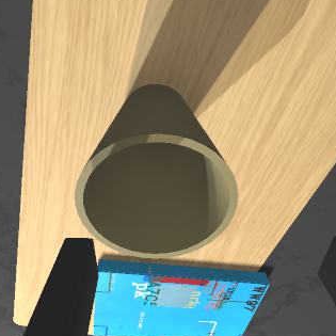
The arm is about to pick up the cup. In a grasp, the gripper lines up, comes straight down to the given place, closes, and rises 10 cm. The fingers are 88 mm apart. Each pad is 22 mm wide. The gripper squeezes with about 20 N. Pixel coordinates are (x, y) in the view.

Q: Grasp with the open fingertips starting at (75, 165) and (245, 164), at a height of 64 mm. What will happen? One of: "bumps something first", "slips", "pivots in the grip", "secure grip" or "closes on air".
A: secure grip
